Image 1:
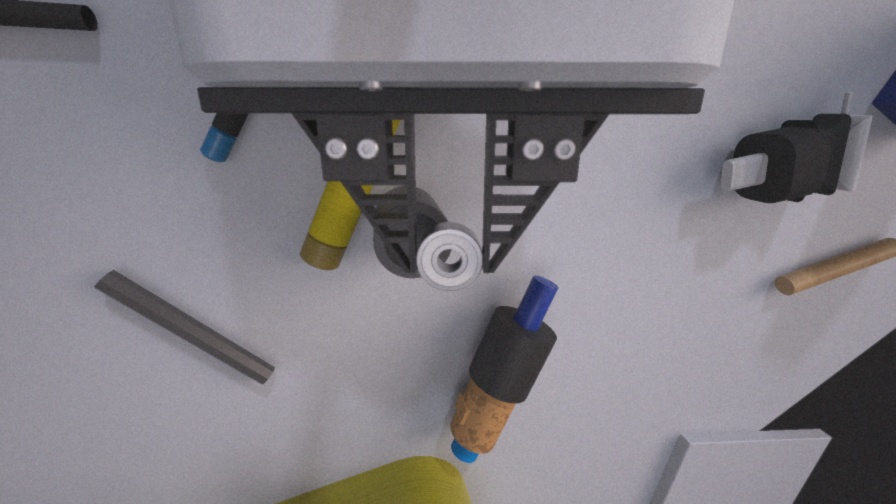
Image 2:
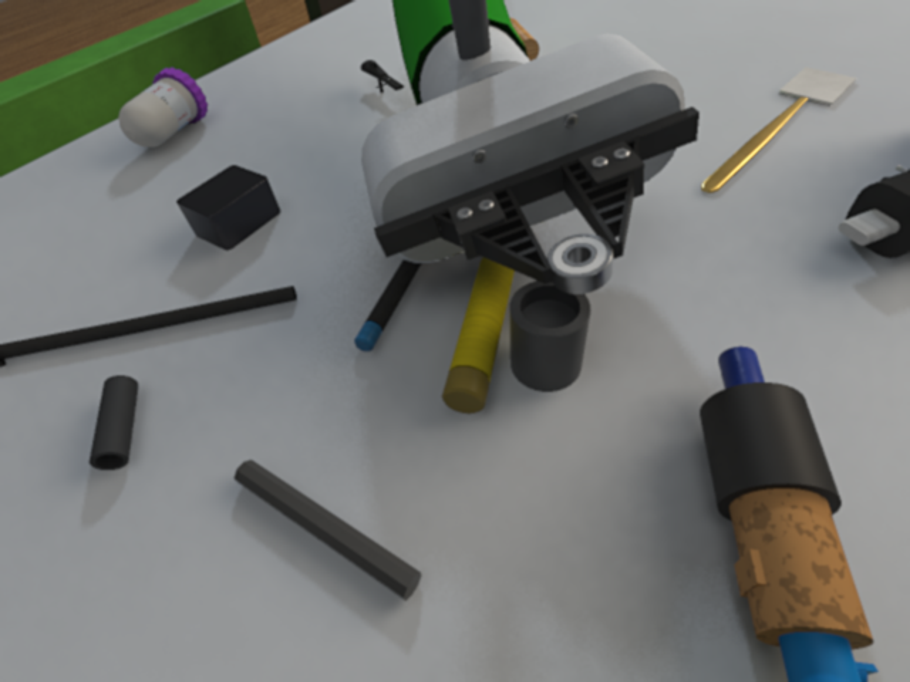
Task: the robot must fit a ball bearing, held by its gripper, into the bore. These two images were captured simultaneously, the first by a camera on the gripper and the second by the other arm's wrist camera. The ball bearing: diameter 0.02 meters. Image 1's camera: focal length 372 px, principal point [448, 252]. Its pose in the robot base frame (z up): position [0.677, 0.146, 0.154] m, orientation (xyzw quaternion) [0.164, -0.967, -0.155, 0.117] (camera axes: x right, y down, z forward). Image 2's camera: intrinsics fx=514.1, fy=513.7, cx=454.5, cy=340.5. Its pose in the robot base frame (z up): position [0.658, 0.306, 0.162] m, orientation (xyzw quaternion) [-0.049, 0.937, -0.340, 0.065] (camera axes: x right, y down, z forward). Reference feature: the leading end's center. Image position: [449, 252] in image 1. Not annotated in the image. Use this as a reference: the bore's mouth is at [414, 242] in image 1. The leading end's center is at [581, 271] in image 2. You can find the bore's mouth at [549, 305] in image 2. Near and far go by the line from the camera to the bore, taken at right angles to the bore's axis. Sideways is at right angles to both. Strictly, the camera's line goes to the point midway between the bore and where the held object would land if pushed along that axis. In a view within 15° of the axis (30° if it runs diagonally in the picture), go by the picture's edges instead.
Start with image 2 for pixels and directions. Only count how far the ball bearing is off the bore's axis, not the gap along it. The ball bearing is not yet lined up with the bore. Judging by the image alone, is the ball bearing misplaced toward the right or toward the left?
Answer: Toward the right
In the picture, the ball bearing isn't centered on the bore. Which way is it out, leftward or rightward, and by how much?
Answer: Rightward, 9.0 mm
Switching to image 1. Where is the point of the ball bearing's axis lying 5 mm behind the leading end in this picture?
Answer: [449, 258]
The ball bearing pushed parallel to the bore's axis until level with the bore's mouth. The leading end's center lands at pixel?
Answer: [442, 240]
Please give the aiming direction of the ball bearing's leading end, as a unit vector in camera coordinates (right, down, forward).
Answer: [0.01, -0.33, 0.94]
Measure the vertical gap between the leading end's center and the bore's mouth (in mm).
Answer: 13.0 mm
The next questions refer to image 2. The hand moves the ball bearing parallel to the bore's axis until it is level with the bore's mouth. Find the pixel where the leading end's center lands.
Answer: [577, 299]
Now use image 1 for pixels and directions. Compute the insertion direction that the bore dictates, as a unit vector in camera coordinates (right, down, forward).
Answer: [-0.18, -0.34, 0.92]
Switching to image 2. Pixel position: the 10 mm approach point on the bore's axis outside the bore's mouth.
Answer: [551, 284]
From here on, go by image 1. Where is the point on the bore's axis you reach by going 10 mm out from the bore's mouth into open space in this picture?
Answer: [417, 251]
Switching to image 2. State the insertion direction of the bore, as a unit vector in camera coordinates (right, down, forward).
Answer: [0.09, 0.64, 0.76]
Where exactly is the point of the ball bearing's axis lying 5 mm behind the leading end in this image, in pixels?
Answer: [579, 260]
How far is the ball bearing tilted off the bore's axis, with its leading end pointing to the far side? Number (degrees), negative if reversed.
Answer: 4
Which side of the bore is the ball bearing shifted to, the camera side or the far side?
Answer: The far side, 4.4 mm.
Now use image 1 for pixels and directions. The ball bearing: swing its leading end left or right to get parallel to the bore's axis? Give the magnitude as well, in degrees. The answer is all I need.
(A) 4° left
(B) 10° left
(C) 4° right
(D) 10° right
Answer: B
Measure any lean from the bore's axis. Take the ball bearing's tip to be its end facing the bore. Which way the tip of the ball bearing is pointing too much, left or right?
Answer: It points too much to the right.
